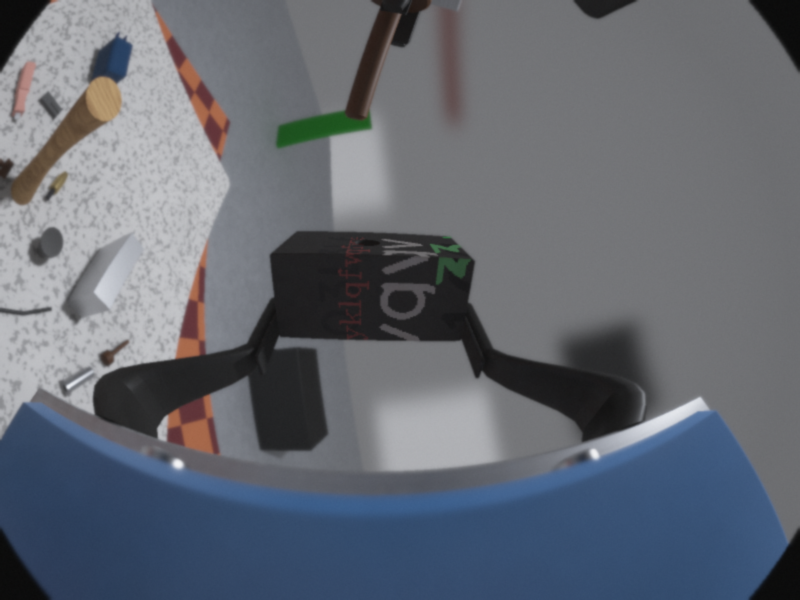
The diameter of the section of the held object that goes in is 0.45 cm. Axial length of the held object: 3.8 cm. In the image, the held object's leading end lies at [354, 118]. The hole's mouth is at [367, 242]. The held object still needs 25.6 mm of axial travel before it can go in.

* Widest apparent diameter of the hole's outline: 25 px
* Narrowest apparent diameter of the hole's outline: 6 px
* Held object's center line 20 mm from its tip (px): [383, 30]
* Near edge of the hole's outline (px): [368, 246]
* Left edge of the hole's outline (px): [355, 242]
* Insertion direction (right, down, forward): [-0.07, 0.90, 0.43]
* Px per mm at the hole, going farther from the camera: 1.2
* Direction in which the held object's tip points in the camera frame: [-0.27, 0.85, 0.45]
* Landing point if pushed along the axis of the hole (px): [349, 244]
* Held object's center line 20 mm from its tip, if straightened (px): [362, 30]
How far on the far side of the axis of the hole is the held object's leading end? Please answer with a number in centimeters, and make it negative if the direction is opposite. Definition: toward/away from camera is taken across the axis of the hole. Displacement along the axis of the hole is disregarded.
-0.19
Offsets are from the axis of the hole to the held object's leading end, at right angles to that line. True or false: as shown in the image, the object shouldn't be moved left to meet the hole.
True
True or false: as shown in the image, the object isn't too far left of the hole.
False
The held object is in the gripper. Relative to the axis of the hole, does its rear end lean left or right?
Right
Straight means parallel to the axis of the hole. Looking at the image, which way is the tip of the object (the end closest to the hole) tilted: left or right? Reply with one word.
left
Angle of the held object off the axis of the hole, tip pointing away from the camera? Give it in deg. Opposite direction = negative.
4
